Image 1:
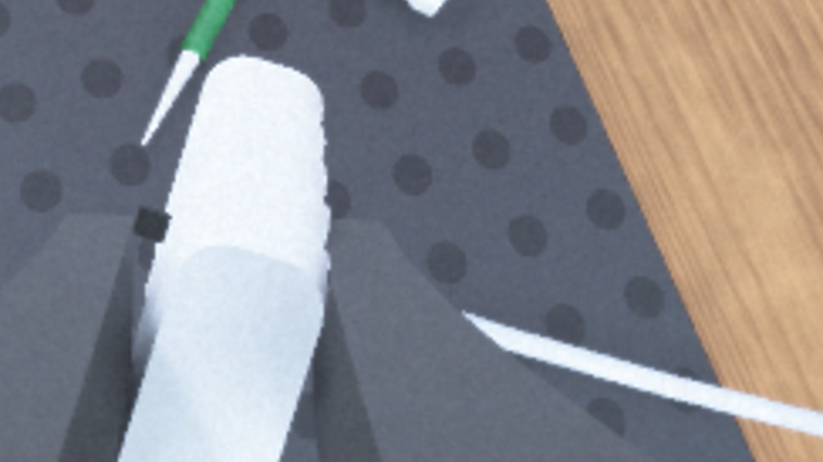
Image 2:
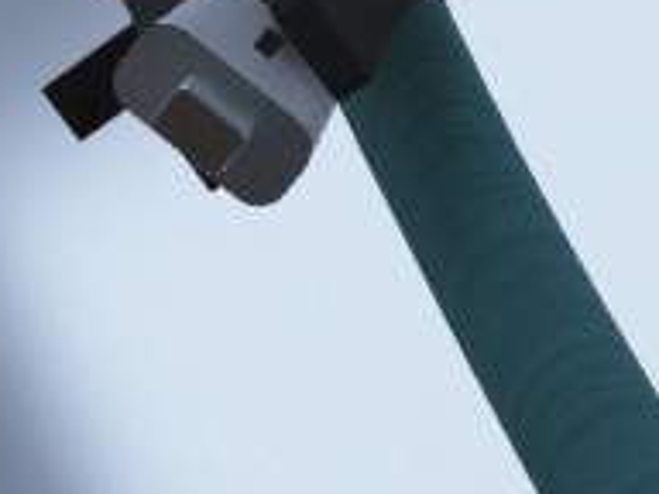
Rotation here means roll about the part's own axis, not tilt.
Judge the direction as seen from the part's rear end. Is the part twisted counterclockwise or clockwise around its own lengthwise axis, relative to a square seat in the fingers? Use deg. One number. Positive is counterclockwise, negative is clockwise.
-16
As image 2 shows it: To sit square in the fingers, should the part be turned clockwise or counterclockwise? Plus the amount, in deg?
16° clockwise
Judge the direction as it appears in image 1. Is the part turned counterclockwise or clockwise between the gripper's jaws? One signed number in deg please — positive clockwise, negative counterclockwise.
16
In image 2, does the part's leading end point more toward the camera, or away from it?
toward
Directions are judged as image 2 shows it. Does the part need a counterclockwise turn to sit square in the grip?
no
